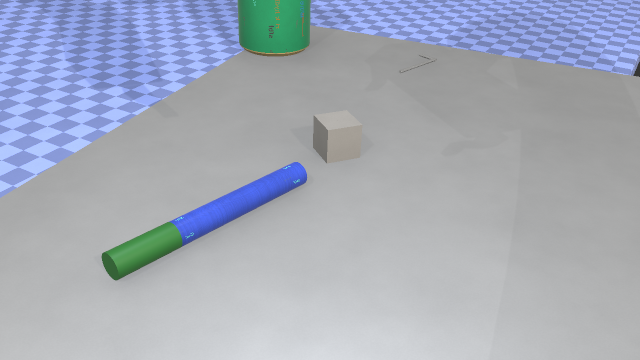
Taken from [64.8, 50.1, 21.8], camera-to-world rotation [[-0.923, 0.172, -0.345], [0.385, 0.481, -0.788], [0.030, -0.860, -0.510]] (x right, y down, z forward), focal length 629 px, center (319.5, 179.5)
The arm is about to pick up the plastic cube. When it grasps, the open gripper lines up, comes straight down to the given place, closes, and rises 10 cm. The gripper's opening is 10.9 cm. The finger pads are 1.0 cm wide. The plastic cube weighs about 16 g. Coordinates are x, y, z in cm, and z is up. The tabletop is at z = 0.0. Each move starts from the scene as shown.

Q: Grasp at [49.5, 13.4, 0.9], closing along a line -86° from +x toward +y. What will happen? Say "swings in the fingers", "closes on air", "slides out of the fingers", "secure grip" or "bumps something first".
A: closes on air

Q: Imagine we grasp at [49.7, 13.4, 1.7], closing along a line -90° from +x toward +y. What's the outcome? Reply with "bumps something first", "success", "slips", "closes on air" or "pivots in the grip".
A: closes on air
